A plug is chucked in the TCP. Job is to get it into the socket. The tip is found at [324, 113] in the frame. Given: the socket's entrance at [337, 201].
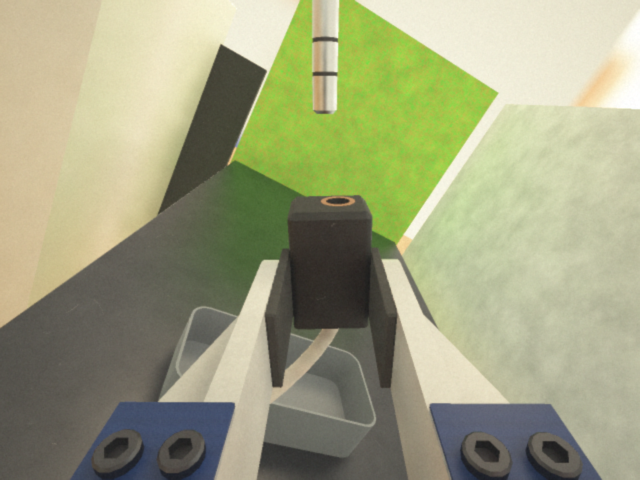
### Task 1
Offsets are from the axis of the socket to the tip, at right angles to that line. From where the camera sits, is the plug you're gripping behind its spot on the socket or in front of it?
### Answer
Behind
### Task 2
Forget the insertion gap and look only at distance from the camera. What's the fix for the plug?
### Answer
Move it toward the camera.
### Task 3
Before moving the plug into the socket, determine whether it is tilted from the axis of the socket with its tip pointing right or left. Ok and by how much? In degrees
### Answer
1° left
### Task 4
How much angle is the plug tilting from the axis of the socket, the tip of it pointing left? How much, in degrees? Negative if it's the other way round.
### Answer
1
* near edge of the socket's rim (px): [338, 204]
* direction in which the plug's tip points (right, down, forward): [0.00, 0.92, 0.39]
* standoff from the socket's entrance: 23.5 mm
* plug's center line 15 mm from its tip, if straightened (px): [323, 50]
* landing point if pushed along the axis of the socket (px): [325, 199]
